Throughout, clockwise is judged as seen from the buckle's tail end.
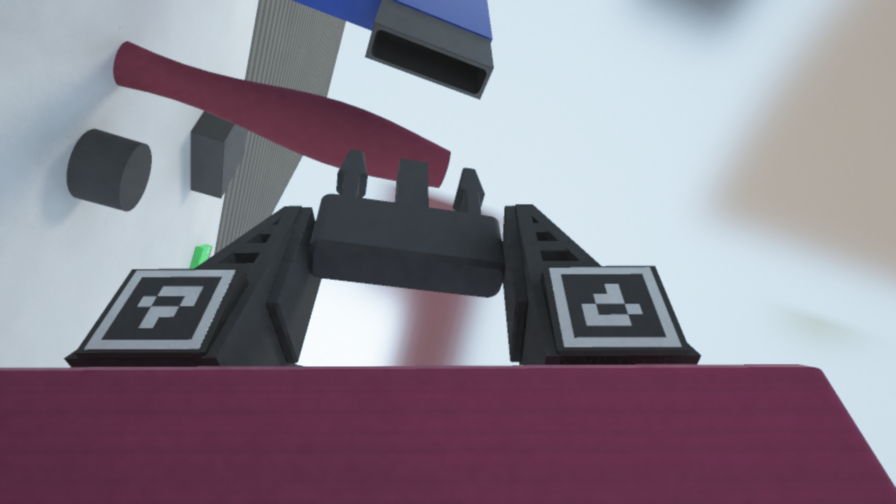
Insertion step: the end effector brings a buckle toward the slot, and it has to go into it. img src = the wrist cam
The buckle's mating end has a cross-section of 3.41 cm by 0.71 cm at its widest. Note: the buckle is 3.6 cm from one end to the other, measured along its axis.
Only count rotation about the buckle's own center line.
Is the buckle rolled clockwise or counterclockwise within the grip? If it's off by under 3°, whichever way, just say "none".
clockwise
